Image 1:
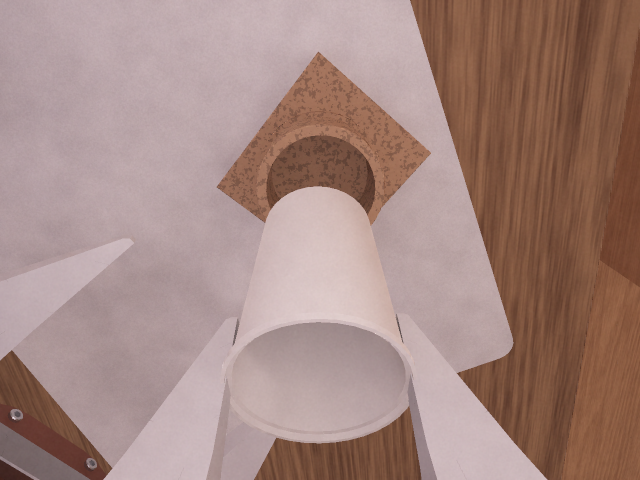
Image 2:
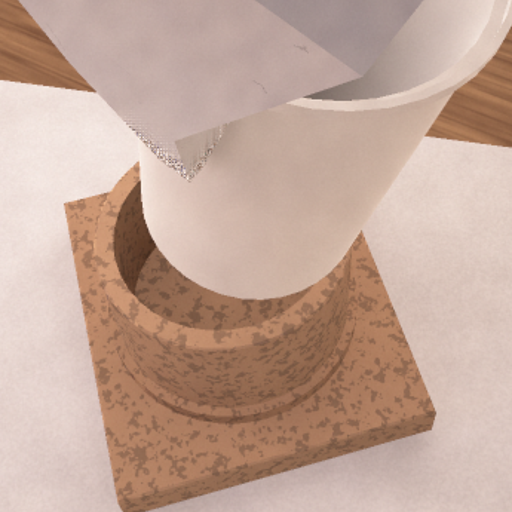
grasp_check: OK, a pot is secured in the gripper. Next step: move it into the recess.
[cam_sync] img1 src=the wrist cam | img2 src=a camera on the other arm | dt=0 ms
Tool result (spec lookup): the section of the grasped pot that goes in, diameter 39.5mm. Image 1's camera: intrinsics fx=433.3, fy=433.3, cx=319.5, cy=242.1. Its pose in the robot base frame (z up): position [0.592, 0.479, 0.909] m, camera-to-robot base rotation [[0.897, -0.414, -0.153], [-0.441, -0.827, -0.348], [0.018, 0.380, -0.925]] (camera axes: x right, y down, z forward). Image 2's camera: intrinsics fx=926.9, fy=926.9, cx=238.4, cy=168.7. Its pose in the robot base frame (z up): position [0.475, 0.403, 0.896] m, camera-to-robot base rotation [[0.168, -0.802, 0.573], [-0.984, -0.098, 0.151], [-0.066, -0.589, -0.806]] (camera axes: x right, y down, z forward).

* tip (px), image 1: (317,233)
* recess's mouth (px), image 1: (320,190)
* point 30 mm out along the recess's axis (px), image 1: (322,214)
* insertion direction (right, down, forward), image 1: [-0.02, -0.38, 0.92]
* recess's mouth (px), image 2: (222,230)
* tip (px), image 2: (251,195)
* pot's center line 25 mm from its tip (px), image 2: (270,124)
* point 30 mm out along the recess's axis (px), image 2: (208,141)
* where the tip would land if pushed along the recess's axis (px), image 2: (257,260)
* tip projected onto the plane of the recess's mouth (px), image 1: (316,214)

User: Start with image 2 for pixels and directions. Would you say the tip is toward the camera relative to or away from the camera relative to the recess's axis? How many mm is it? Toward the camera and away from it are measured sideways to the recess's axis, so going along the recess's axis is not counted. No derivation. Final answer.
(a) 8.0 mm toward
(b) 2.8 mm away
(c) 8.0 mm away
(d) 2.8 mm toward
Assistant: a

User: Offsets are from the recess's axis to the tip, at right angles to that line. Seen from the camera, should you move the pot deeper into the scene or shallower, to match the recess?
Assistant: Deeper

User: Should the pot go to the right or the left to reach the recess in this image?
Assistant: The left

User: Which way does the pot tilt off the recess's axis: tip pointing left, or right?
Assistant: left

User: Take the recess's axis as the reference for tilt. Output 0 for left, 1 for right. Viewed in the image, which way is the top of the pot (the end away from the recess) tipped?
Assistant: 1

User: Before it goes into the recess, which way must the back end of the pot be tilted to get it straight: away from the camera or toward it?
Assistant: The back end must be tilted 9° away from the camera.

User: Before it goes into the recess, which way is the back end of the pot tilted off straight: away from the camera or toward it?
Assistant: The back end is tilted 9° toward the camera.
